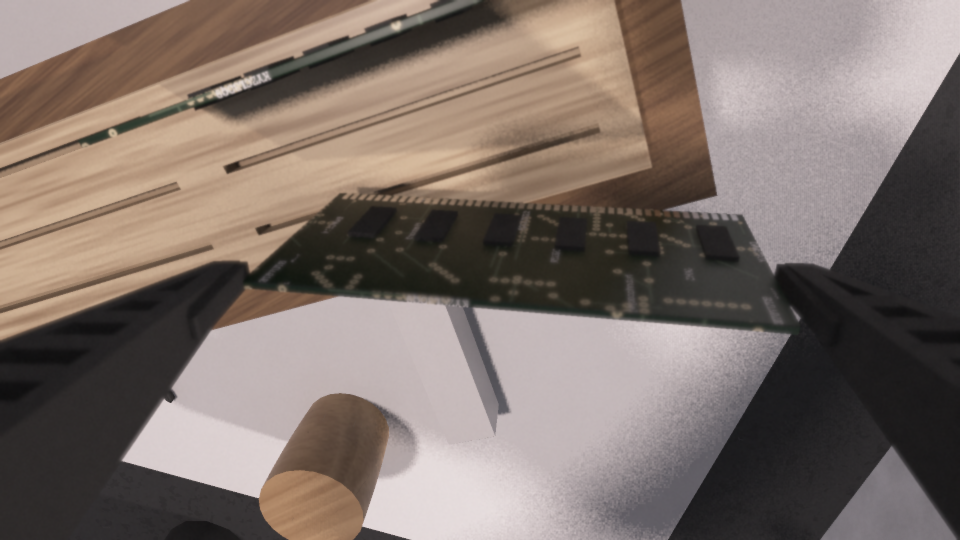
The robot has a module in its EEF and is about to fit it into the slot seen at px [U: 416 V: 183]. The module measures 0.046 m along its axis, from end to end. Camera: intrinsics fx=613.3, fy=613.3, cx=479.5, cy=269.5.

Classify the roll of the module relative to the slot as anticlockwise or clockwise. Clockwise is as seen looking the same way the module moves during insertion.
clockwise
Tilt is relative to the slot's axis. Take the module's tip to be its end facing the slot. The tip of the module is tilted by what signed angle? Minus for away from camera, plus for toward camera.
+2.4°
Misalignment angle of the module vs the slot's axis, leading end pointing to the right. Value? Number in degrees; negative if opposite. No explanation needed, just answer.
4.1
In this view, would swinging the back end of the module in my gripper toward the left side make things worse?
Yes
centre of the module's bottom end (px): (530, 206)
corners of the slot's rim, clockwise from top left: (259, 226), (591, 125), (593, 134), (263, 234)
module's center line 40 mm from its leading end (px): (505, 288)
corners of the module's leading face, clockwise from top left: (349, 193), (730, 213), (729, 220), (350, 199)
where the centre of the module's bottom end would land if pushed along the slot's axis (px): (531, 190)
